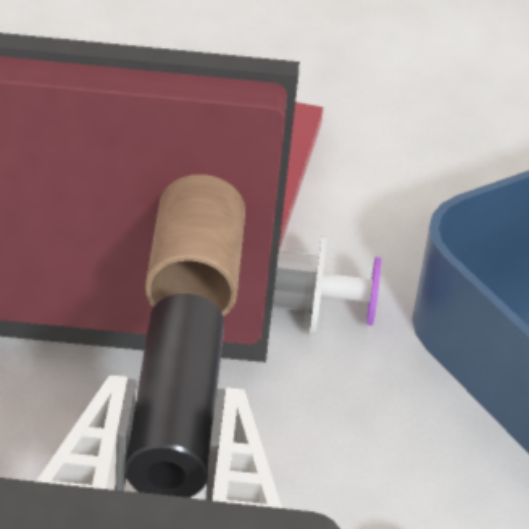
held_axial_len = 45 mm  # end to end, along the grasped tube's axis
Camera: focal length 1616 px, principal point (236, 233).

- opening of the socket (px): (190, 291)
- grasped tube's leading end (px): (186, 321)
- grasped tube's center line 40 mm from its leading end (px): (168, 456)
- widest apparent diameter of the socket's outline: 80 px
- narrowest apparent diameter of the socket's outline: 60 px
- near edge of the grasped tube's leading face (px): (190, 293)
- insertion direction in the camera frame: [0.07, -0.62, 0.78]
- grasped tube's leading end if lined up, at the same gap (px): (187, 315)
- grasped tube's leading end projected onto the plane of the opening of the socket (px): (190, 298)
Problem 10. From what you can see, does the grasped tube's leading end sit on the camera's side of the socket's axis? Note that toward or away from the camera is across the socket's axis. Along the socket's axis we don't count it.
no
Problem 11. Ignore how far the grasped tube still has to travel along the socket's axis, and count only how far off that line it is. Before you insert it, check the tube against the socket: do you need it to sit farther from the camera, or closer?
Closer
